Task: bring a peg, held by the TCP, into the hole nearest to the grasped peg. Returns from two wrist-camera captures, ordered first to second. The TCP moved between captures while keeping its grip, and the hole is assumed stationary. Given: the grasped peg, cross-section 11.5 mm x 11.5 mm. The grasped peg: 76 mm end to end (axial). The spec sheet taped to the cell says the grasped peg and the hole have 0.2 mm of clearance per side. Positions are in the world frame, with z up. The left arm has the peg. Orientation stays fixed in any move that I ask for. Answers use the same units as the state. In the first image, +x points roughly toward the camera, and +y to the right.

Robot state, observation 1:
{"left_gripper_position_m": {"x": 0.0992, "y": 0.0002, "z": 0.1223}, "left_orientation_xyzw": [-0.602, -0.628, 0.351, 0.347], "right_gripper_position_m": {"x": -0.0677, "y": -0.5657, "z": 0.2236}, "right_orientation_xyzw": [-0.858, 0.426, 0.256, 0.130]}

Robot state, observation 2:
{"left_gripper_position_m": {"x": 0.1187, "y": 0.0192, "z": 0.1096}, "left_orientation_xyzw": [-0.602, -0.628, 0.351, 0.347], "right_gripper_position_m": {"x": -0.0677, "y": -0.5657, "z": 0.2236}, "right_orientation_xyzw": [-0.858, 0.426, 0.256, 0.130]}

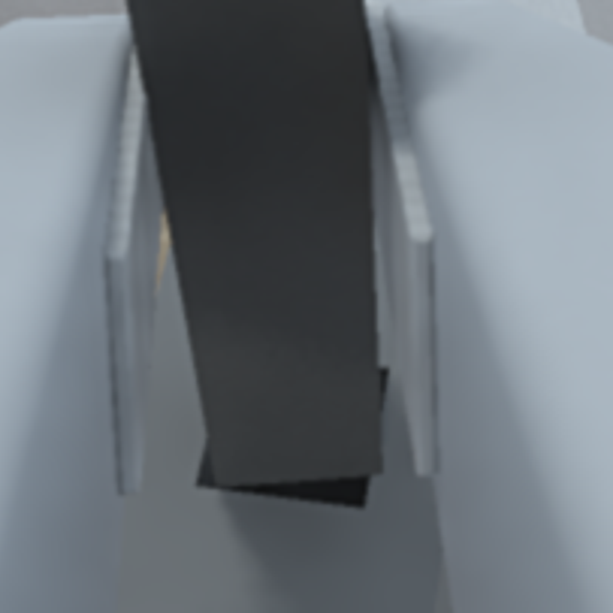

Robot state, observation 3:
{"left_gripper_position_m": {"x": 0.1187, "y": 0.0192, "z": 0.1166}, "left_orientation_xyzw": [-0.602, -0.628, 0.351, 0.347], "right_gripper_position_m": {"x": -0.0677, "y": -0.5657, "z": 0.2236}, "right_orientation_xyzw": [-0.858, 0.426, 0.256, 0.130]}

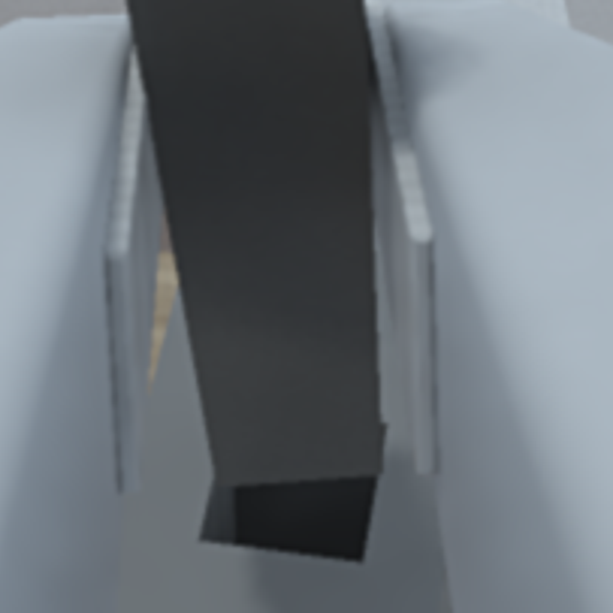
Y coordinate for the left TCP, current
0.0192
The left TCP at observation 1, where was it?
{"x": 0.0992, "y": 0.0002, "z": 0.1223}
